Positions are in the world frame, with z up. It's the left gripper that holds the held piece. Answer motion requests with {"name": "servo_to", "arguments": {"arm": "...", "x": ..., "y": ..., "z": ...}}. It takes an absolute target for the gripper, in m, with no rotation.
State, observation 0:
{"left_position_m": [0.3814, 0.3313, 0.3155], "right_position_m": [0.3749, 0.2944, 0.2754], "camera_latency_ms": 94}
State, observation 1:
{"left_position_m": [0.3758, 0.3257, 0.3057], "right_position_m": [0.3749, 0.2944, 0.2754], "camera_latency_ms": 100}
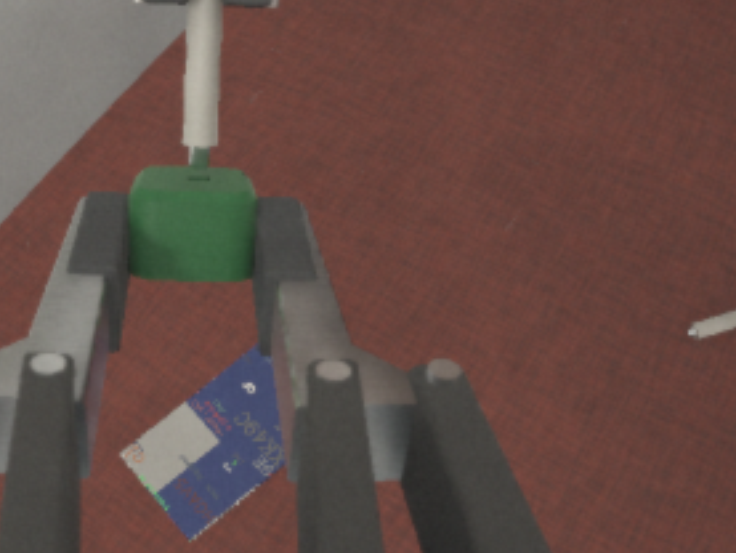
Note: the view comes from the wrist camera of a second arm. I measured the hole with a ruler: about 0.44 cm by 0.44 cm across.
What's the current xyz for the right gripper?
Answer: [0.3749, 0.2944, 0.2754]
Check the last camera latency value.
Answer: 100 ms
